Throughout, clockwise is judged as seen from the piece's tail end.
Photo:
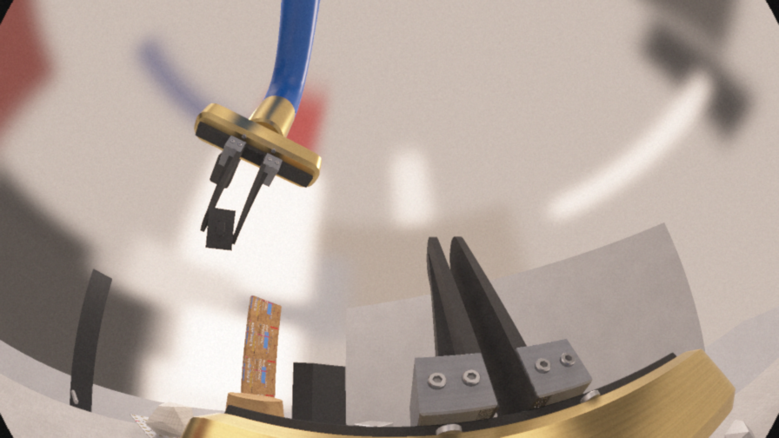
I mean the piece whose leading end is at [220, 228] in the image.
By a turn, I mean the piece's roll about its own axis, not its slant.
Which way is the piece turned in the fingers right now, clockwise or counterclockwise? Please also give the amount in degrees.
14.6° clockwise
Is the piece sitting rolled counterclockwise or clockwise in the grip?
clockwise
